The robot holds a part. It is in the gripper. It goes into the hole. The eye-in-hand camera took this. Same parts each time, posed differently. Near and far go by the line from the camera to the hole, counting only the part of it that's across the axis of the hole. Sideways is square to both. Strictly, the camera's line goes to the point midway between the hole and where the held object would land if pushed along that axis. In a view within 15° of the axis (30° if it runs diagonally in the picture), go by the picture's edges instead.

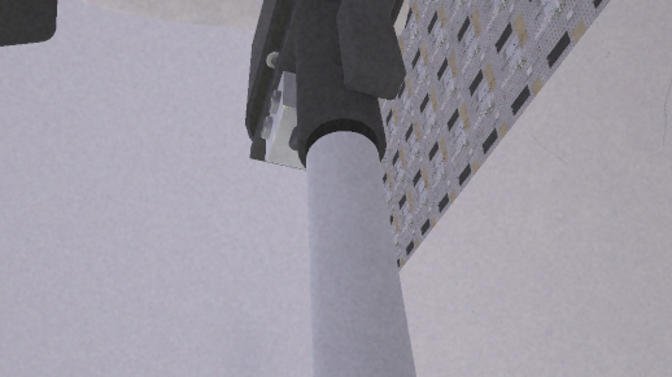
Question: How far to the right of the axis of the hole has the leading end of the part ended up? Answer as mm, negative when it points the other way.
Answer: 0

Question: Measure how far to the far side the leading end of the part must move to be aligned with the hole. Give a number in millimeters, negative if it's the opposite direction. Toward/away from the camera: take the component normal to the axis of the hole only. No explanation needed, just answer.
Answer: 0

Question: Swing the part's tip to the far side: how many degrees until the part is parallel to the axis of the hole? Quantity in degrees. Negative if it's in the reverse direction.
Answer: 0

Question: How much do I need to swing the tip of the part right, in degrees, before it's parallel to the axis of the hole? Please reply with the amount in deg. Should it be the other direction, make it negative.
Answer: 0

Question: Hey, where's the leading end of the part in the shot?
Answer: [342, 160]

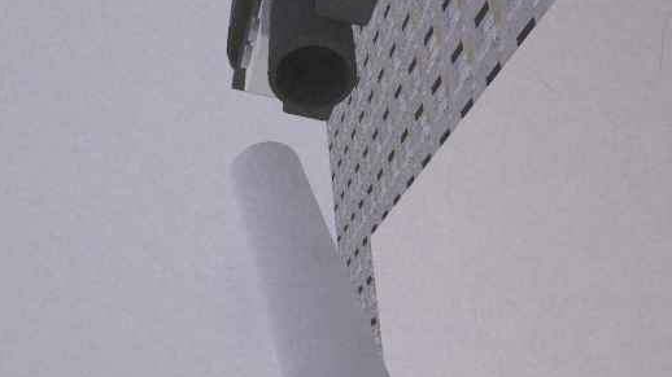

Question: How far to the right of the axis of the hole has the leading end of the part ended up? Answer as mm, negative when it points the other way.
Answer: -8

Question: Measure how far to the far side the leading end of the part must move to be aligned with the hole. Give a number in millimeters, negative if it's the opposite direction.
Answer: -11

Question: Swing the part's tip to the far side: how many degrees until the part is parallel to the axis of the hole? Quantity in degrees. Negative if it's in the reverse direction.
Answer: -7

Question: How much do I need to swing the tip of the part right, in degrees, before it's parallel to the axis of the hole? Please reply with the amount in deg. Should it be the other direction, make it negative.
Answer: +13

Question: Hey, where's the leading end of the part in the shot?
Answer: [265, 171]

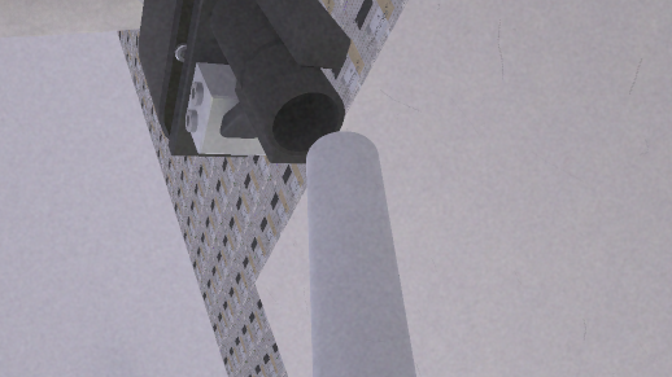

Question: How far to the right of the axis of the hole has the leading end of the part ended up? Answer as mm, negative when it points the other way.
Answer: +2

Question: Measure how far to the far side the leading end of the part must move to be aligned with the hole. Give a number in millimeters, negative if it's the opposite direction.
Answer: -1

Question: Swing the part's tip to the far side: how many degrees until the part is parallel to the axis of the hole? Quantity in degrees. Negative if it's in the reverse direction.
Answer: -9

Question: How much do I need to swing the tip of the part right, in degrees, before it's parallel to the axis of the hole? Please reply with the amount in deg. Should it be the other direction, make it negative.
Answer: -16

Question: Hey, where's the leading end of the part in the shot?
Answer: [342, 160]

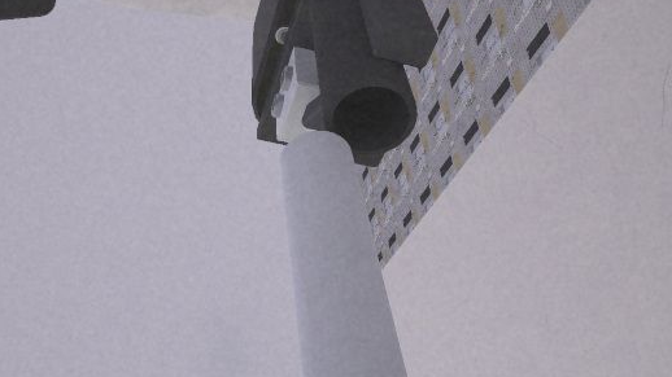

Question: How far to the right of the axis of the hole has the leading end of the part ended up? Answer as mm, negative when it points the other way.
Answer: -10

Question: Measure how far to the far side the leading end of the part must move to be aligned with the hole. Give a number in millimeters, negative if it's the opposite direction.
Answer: -5

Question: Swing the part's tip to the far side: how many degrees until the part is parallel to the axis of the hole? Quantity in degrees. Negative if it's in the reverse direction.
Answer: +1

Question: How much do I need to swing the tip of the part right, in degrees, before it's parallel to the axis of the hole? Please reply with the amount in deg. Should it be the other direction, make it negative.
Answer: +2

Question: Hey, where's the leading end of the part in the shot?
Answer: [316, 160]

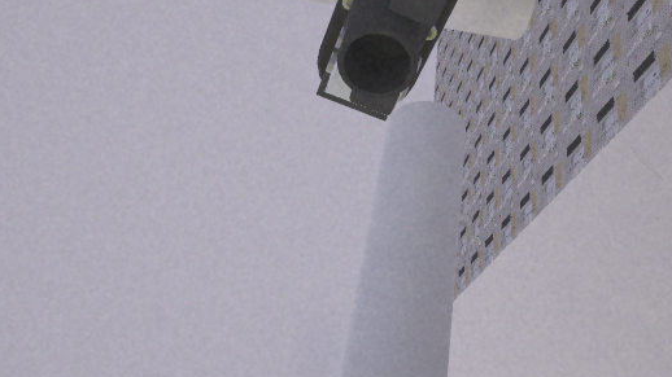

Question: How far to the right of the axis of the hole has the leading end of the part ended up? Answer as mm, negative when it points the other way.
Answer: +11

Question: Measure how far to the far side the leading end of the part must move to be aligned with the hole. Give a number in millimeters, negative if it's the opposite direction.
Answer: +3

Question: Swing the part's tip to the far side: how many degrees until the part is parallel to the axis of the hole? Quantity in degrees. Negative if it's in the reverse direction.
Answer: +9

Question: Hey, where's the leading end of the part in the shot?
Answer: [425, 130]

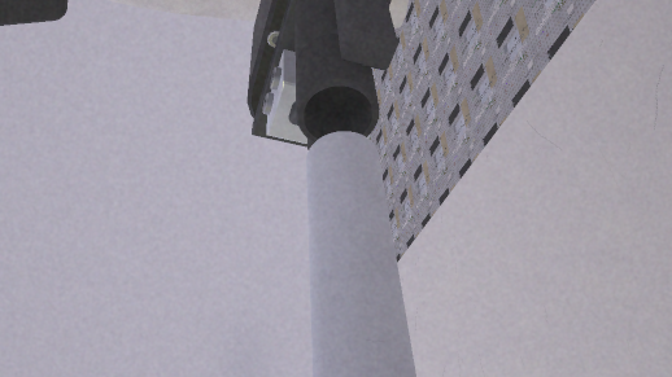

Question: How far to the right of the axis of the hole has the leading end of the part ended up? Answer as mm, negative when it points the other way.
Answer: 0

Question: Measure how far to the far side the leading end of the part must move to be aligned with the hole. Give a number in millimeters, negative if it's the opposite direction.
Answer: 0

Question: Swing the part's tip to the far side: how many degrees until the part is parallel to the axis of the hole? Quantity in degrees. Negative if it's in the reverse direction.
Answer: 0

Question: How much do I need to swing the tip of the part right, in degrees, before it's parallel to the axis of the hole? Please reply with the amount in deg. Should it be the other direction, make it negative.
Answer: 0

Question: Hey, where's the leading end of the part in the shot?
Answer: [342, 160]

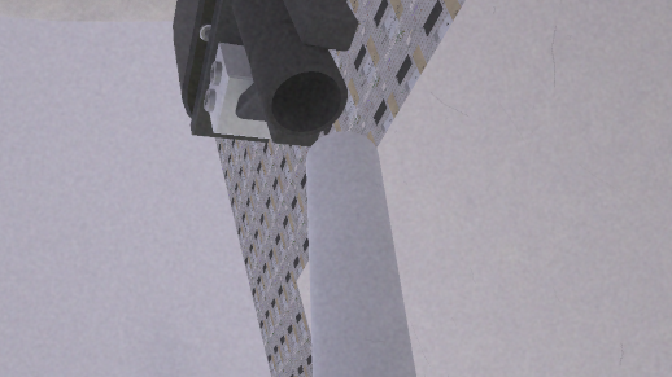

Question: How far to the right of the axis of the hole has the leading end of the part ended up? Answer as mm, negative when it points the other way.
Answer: +2

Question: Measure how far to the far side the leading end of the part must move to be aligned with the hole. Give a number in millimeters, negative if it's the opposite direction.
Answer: -5

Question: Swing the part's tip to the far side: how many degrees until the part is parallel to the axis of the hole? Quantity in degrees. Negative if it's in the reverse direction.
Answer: -5

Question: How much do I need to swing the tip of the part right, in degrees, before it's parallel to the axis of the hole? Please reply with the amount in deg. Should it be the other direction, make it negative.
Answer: -11

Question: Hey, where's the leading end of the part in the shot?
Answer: [342, 160]

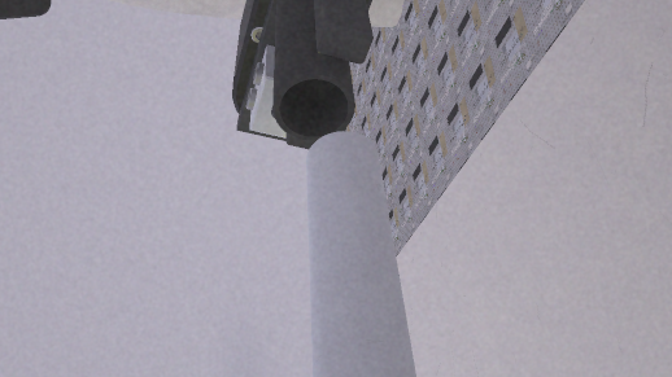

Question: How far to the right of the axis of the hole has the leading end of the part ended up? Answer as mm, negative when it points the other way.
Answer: +4

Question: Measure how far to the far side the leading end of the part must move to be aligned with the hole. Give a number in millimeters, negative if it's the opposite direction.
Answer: -1

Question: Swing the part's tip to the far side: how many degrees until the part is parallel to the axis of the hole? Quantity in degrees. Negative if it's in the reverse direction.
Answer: 0

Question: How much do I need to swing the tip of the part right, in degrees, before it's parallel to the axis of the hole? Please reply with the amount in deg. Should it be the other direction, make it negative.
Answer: 0

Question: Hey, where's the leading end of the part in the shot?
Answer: [342, 160]
